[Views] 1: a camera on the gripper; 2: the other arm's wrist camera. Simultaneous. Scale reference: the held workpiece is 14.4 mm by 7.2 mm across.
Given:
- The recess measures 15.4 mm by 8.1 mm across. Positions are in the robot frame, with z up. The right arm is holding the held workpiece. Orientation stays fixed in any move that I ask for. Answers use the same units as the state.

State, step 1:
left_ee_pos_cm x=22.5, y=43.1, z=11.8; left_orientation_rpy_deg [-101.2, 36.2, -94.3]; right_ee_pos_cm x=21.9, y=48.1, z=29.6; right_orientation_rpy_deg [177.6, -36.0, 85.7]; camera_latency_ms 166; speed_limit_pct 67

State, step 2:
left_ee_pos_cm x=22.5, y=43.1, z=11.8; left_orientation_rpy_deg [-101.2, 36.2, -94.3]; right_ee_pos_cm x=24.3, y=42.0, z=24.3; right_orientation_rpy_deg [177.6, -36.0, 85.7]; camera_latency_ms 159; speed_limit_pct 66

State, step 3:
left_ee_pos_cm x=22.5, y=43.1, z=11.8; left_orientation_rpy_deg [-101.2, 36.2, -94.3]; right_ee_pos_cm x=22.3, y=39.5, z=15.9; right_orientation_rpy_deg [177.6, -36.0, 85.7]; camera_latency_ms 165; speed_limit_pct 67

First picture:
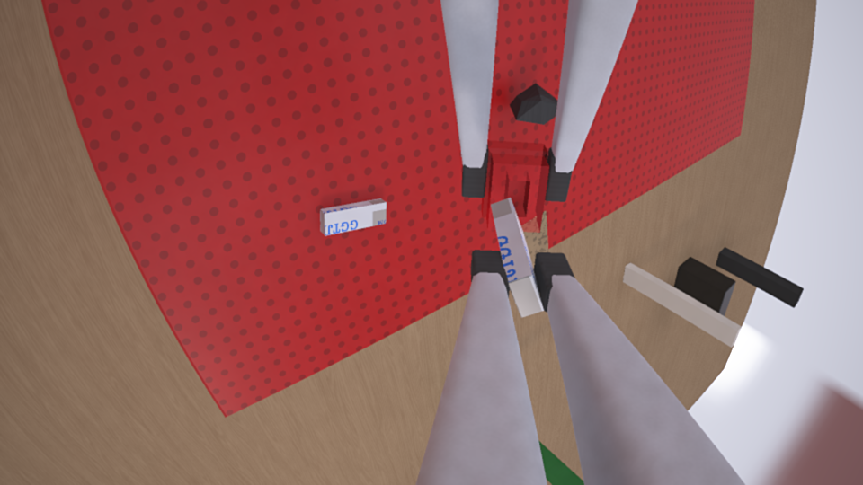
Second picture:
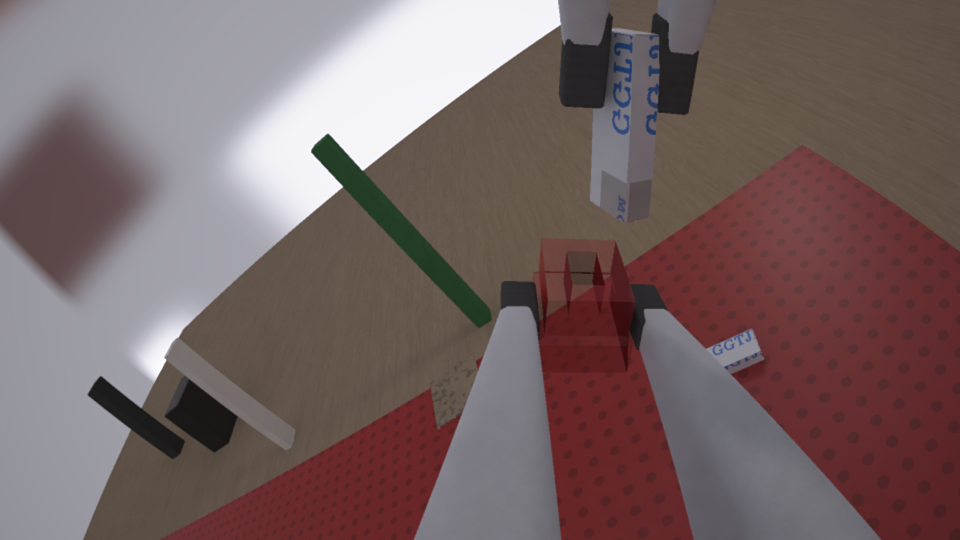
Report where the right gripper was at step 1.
x=21.9, y=48.1, z=29.6
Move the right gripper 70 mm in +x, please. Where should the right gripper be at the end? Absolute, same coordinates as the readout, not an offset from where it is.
x=29.3, y=39.5, z=15.9
